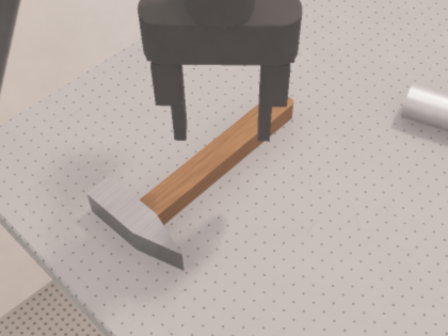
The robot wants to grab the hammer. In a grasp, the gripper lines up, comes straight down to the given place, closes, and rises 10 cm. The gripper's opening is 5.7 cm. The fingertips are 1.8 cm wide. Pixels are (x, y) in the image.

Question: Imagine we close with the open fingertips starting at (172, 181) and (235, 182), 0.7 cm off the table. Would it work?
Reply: No
